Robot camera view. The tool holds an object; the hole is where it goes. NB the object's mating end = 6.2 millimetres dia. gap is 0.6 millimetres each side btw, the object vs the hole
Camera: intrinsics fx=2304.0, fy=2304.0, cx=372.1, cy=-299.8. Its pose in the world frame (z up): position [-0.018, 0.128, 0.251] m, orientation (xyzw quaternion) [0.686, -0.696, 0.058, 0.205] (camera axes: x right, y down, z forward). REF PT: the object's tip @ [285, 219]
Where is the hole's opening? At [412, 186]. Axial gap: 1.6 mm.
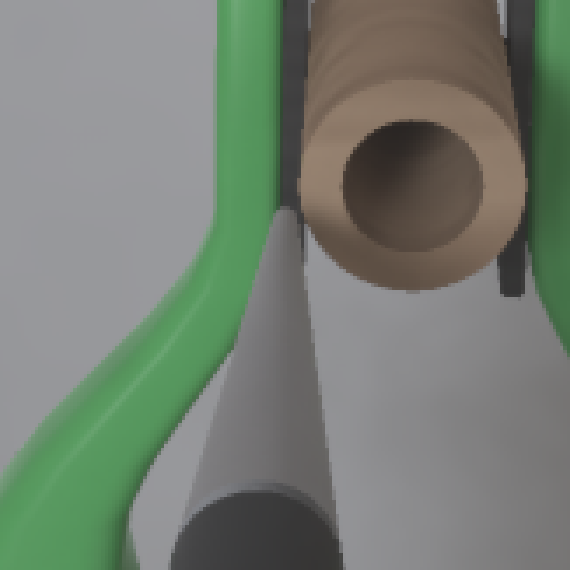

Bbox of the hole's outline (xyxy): [342, 120, 482, 252]
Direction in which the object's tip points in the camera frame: [-0.01, -0.14, 0.99]
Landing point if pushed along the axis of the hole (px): [286, 206]
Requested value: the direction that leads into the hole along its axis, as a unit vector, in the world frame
[0.00, -0.36, -0.93]
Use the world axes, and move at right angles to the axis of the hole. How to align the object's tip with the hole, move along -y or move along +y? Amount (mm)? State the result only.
-y, 6 mm
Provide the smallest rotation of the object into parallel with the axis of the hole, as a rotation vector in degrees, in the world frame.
[0, -3, 1]
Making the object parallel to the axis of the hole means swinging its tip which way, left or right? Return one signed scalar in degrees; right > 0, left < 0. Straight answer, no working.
0
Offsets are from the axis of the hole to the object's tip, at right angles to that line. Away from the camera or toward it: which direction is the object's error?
Away from the camera.
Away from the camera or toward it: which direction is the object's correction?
Toward the camera.
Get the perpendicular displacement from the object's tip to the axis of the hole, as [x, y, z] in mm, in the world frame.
[1.3, -6.1, 2.4]
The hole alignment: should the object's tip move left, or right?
Right
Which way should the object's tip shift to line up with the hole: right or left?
Right
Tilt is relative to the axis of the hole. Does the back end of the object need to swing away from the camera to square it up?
Yes
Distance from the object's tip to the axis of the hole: 7 mm
